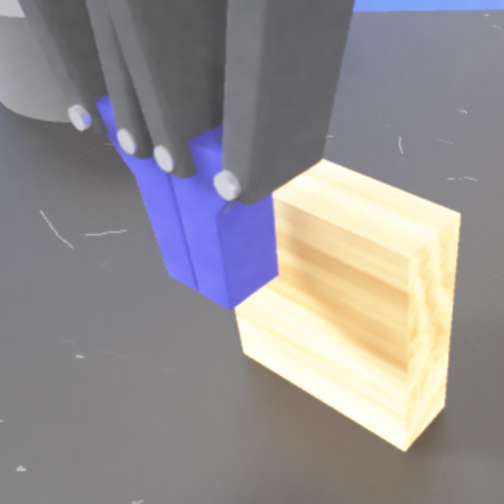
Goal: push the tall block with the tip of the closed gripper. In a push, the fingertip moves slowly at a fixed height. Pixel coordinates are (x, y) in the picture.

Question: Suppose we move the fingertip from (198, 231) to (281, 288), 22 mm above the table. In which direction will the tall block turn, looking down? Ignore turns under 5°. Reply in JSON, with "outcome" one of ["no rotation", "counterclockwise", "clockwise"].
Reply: {"outcome": "no rotation"}
